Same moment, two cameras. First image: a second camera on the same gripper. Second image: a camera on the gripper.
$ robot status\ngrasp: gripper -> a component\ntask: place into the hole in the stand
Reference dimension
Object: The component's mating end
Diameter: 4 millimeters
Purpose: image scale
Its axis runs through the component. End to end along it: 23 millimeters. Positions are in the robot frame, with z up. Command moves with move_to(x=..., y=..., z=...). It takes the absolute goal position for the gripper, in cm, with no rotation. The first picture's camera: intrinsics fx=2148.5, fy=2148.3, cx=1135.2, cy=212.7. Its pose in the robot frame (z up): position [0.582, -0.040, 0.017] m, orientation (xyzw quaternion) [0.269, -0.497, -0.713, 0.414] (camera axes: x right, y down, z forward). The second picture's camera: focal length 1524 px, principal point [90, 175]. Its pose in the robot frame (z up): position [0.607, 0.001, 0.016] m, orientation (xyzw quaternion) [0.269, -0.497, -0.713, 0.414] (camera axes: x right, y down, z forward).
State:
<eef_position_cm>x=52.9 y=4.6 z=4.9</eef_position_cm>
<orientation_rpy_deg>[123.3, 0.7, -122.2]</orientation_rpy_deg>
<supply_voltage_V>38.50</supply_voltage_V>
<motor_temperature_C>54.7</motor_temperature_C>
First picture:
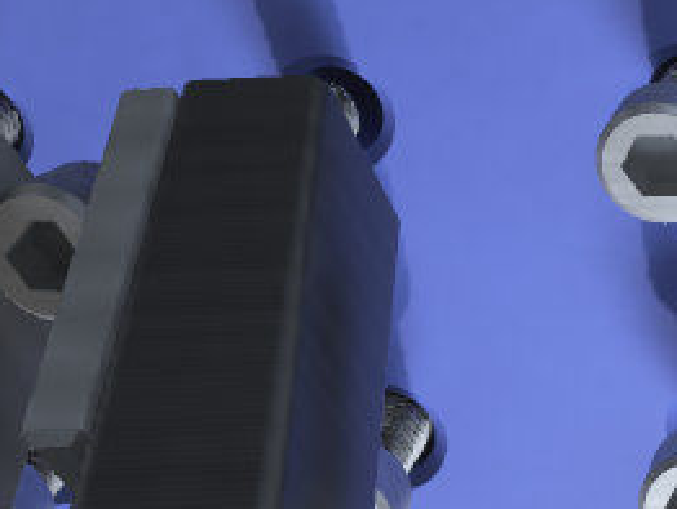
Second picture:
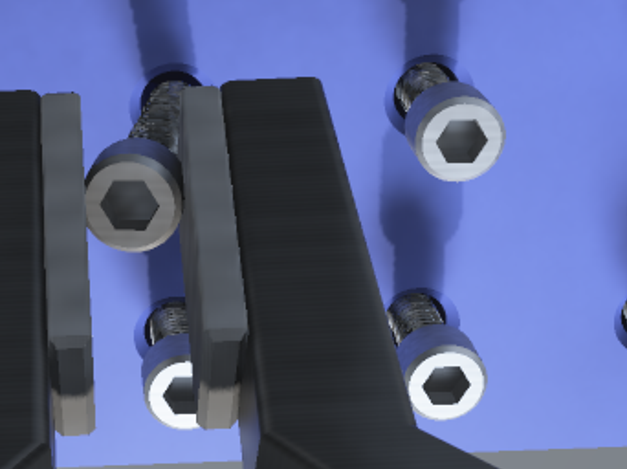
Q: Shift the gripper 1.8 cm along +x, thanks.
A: move_to(x=54.7, y=4.6, z=4.9)
